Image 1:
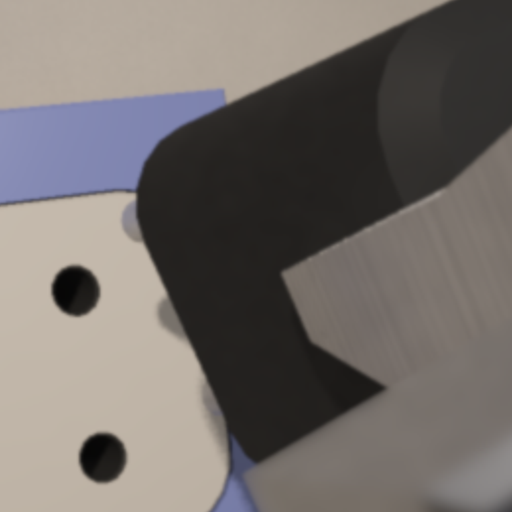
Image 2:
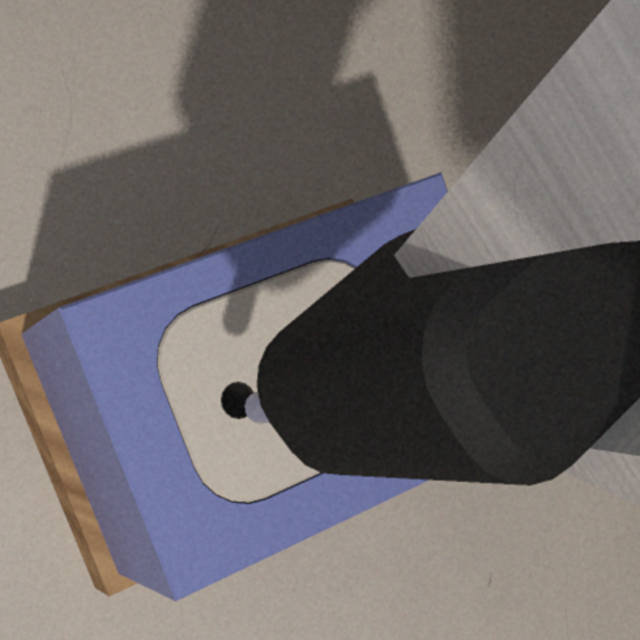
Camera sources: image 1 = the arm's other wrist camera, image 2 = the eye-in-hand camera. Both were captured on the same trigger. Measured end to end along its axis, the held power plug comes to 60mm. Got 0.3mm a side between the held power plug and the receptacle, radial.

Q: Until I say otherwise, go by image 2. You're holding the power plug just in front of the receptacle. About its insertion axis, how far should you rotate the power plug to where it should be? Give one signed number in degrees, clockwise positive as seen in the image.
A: +17°
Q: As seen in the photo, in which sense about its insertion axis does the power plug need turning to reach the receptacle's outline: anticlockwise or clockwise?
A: clockwise
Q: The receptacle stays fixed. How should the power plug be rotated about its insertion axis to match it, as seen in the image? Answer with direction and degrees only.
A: clockwise 17 degrees
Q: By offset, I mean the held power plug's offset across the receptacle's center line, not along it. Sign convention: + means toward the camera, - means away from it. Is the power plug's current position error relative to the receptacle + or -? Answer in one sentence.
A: The error is +.
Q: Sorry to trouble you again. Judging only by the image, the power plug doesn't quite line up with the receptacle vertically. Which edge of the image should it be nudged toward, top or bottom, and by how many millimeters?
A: Bottom, 2 mm
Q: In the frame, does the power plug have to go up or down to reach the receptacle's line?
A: It has to go down in the frame.
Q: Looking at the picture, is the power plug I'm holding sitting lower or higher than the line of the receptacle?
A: higher
